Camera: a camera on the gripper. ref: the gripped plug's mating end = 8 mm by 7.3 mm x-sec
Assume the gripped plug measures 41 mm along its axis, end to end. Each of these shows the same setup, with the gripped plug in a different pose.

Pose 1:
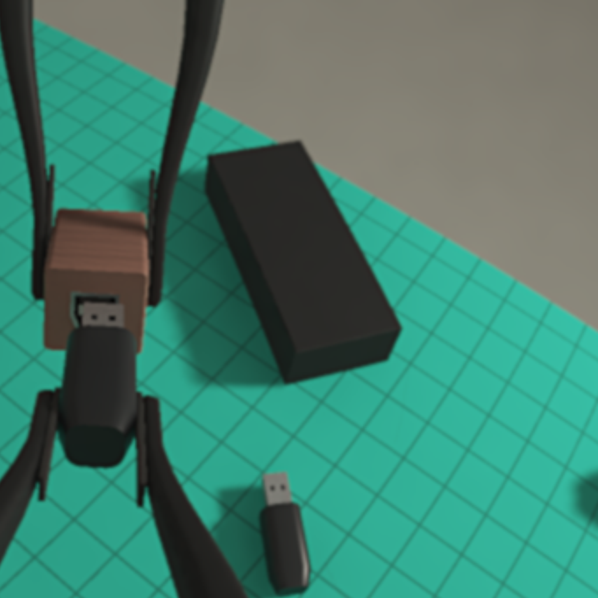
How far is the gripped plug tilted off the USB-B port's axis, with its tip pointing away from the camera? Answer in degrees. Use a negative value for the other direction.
0
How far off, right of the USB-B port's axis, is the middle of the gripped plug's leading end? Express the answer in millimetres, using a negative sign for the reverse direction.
1.9
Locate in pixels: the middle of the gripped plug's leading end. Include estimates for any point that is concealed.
x=103, y=318

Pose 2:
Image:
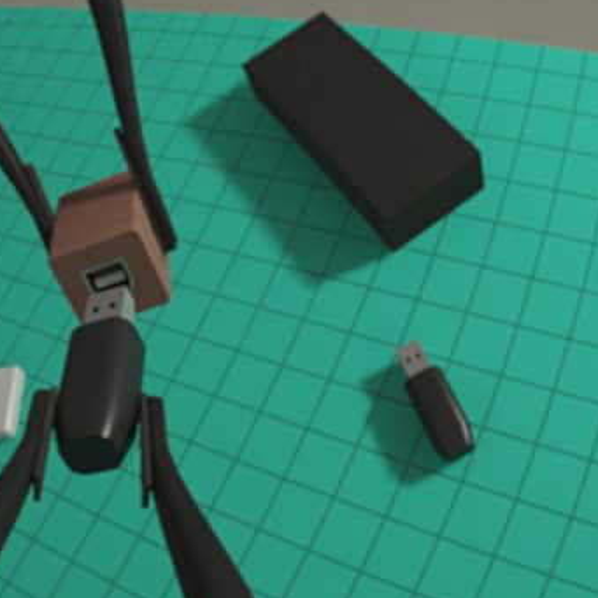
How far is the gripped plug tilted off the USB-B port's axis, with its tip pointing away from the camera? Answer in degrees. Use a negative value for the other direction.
-4
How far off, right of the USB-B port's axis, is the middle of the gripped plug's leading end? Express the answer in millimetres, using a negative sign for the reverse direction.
1.1
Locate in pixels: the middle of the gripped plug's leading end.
x=114, y=303

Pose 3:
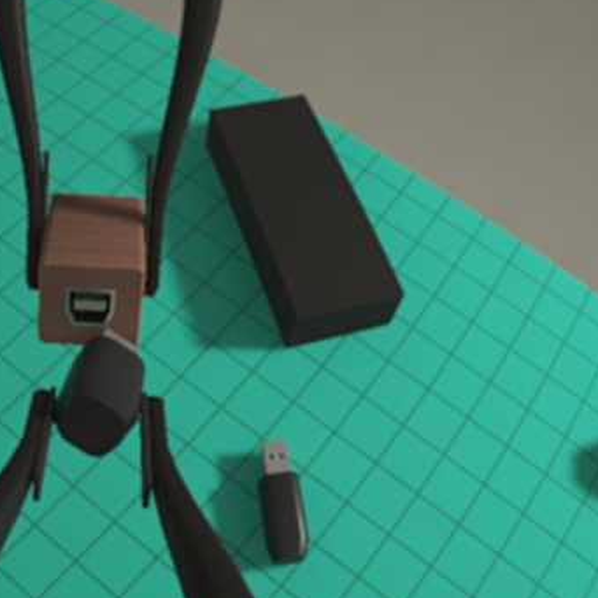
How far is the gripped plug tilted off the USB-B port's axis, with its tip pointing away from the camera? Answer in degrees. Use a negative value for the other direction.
21
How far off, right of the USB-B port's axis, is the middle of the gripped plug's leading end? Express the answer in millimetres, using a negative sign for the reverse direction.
5.3
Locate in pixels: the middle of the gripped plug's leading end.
x=113, y=351

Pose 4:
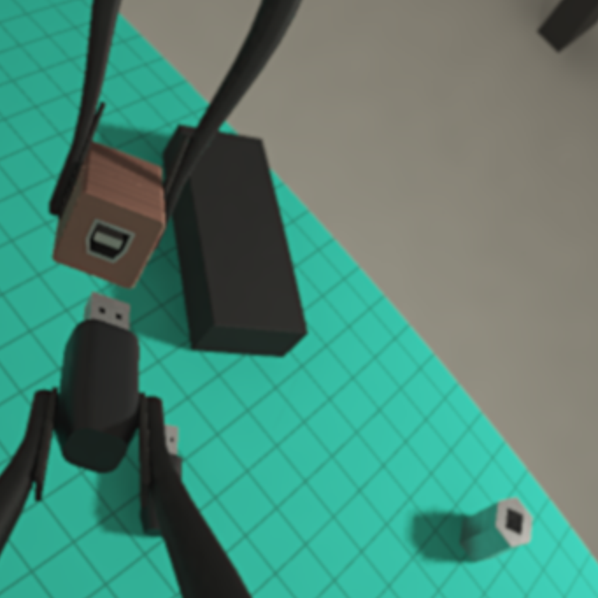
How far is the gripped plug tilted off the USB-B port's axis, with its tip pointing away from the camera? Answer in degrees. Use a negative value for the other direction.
0
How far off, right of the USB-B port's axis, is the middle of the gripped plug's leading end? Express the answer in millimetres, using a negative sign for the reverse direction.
0.0
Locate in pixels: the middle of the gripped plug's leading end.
x=104, y=311
